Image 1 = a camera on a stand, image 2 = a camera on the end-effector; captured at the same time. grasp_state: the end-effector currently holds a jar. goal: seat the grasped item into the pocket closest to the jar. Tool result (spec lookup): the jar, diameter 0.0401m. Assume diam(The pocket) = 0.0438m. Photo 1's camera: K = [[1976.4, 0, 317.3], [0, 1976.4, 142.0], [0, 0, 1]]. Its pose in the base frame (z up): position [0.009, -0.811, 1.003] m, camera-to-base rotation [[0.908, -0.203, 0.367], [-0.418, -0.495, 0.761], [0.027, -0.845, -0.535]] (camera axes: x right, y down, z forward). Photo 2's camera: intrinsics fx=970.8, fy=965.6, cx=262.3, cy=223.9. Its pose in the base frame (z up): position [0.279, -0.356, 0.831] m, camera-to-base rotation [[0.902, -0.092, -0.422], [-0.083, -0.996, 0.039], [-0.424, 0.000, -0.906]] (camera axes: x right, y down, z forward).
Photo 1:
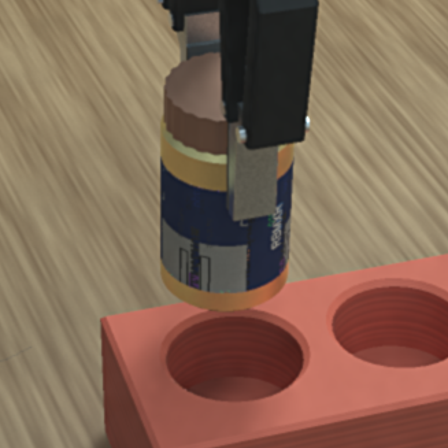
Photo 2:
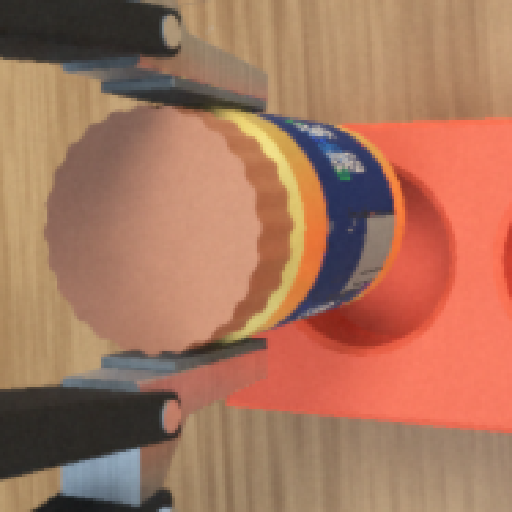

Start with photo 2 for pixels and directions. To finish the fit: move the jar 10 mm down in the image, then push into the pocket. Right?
Not yet. Tilt the jar's tail end 2 deg up in the image, pivoting on its leading end. Then make that move, and slide it straight in.
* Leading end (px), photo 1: (224, 275)
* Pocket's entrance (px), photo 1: (235, 353)
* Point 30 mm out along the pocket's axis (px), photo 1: (235, 276)
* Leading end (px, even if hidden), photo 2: (318, 215)
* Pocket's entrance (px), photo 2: (357, 256)
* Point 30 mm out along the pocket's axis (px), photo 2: (310, 261)
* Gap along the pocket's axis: 24 mm
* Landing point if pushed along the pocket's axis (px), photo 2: (355, 216)
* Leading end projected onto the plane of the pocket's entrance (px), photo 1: (224, 335)
